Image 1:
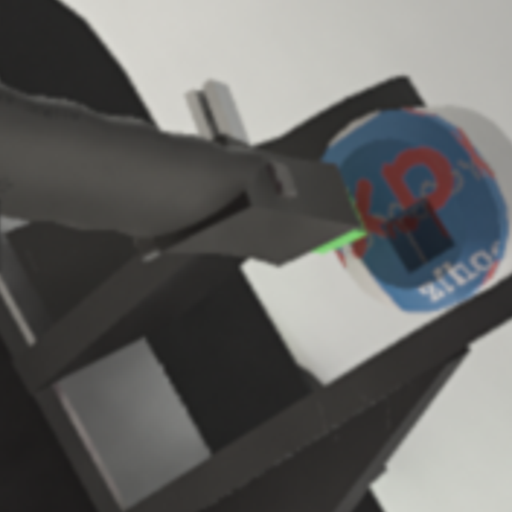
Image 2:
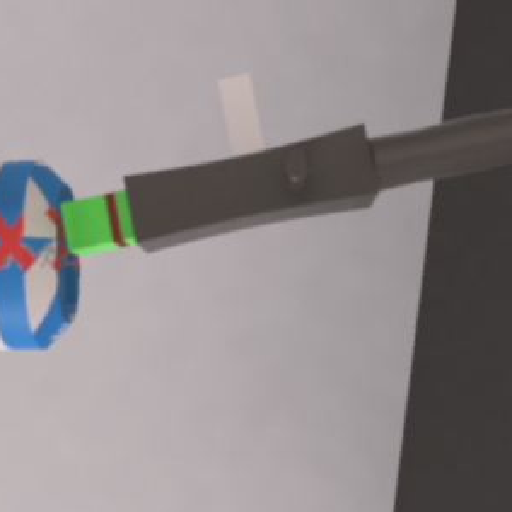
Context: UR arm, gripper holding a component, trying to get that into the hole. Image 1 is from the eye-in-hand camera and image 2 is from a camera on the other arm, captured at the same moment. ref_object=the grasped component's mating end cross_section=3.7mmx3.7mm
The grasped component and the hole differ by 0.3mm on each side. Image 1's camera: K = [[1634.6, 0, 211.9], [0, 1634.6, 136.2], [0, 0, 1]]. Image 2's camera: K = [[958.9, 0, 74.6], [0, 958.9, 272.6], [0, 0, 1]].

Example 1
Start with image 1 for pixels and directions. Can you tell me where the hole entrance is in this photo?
(417, 235)
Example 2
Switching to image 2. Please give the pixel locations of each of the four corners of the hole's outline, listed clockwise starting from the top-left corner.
(64, 254), (75, 254), (76, 304), (65, 307)
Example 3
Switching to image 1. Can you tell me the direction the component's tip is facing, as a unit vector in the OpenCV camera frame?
[0.47, 0.12, 0.88]
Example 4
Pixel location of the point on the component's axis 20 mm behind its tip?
(210, 196)
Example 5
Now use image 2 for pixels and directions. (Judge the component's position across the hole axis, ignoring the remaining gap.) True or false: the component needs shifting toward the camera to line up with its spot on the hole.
False
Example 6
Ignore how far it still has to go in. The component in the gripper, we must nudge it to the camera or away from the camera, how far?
Away from the camera, 4.4 mm.
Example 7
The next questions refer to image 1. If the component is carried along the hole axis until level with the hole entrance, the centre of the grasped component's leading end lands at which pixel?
(341, 220)
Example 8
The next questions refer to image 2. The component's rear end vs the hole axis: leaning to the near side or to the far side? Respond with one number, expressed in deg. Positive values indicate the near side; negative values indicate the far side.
-1
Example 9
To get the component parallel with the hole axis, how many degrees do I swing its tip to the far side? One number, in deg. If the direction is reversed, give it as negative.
+1
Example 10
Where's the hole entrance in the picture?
(70, 280)
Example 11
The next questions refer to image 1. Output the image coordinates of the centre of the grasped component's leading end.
(336, 221)
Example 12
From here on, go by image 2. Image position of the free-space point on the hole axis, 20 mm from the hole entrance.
(321, 276)
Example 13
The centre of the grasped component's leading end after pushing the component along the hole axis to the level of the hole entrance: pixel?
(57, 230)
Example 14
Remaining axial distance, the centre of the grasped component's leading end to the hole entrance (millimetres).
1.0 mm
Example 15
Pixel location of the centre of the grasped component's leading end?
(69, 230)
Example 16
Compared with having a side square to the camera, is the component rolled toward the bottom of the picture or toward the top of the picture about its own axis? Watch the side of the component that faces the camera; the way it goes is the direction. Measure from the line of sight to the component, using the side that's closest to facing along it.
Up
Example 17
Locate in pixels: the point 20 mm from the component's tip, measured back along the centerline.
(331, 174)
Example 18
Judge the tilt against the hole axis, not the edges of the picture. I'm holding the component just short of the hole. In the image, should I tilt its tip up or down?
Up
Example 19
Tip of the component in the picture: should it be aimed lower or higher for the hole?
higher
